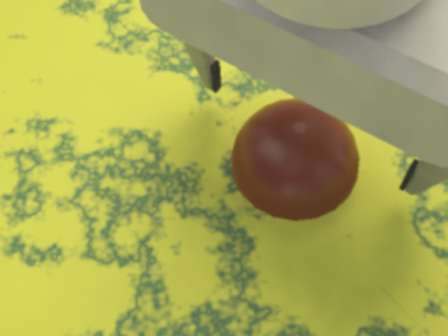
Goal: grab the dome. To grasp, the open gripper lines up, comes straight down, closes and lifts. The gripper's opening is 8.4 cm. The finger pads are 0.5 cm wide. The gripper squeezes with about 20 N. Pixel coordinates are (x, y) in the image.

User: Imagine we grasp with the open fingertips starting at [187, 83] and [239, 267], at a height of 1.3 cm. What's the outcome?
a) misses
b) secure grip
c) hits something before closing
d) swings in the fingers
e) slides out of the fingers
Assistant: a
